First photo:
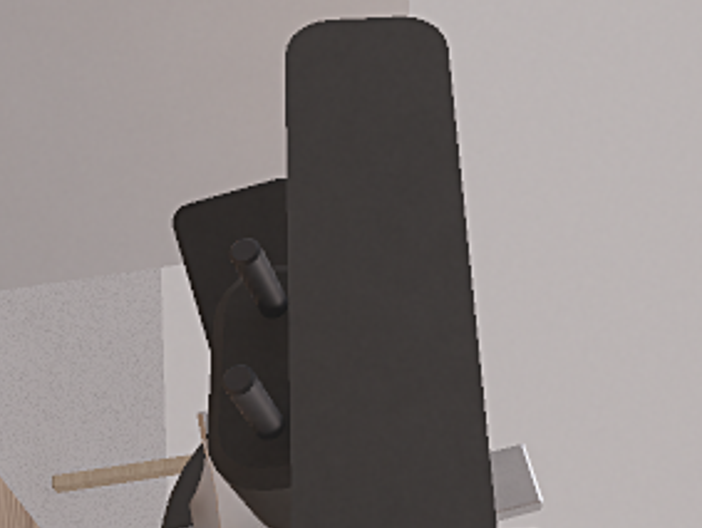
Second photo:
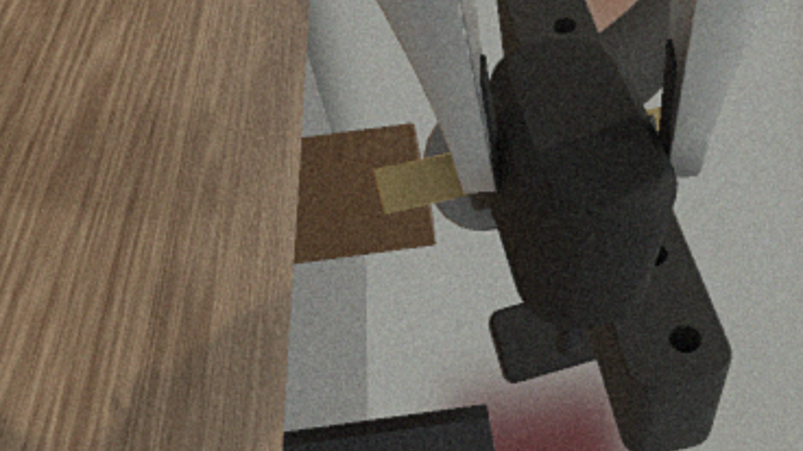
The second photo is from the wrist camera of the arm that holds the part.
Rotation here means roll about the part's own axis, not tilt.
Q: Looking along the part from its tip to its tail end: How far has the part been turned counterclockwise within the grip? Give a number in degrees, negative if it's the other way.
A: -13.6
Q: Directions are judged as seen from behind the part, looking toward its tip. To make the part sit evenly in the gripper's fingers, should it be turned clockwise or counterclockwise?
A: Clockwise
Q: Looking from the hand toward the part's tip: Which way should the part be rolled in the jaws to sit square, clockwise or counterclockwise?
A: Clockwise
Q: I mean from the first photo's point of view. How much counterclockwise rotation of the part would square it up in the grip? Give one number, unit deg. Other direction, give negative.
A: 13.6
